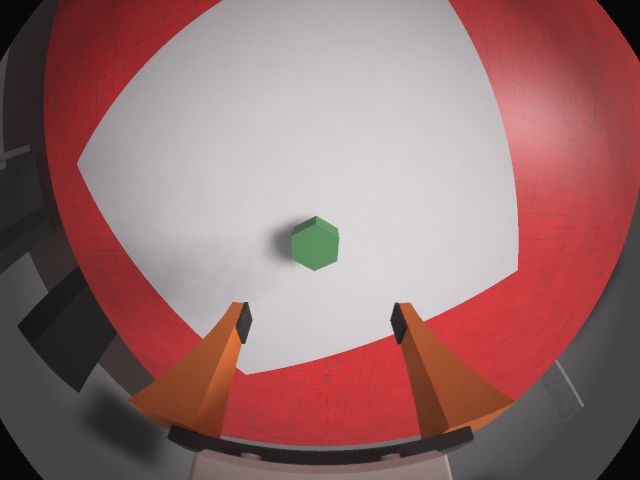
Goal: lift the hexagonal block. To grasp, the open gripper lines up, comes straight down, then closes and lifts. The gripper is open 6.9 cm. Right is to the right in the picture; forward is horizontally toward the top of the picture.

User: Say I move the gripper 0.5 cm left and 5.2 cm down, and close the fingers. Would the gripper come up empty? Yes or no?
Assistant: Yes

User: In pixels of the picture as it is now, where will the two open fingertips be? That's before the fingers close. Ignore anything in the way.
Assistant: [262, 256] and [365, 257]
